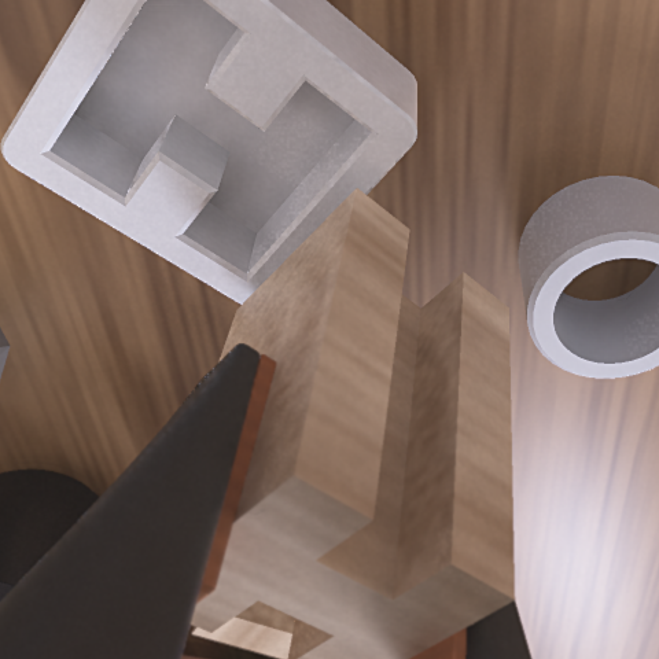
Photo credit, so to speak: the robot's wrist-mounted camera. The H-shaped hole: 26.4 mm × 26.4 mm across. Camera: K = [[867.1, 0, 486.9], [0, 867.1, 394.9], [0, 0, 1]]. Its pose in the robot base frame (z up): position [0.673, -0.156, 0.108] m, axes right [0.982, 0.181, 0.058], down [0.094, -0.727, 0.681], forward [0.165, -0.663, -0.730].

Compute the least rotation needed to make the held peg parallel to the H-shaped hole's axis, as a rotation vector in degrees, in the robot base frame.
[-1, 3, 0]
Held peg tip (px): (372, 308)
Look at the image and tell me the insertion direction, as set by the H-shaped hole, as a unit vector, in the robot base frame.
[0.00, 0.00, -1.00]
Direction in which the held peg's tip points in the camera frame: [0.01, -0.69, 0.72]
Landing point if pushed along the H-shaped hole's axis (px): (373, 292)
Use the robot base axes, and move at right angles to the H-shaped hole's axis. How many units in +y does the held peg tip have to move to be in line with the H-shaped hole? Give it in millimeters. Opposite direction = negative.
19
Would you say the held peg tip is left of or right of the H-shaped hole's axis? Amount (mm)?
23 mm right
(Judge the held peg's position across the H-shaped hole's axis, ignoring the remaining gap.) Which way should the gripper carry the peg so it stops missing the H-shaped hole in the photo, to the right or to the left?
It should carry it to the left.
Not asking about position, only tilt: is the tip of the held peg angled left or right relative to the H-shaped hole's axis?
Right
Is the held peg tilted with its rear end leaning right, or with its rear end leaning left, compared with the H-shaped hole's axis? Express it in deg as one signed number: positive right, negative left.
-3
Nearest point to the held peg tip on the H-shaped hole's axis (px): (204, 158)
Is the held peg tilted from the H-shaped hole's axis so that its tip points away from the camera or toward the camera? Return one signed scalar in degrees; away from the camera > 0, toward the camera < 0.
-2
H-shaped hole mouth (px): (210, 143)
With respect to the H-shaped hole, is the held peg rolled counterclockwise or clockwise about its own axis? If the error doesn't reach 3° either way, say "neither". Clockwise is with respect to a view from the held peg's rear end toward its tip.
neither
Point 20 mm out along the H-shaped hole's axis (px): (174, 238)
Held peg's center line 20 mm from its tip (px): (355, 416)
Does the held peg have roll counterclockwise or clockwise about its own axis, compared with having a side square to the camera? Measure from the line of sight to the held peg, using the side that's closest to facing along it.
Clockwise
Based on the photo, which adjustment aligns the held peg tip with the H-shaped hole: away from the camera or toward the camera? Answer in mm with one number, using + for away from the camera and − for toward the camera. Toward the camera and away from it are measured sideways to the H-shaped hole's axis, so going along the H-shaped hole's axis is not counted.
-16
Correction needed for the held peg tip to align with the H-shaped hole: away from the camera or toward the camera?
Toward
